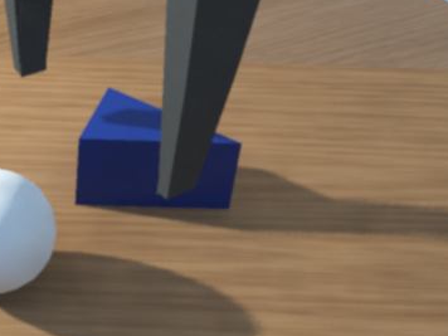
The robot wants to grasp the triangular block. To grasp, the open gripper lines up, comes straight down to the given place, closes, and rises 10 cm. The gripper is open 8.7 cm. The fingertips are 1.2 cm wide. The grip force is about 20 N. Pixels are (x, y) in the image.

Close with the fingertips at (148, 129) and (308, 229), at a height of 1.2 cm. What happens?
A finger catches its edge, and pushes it aside.
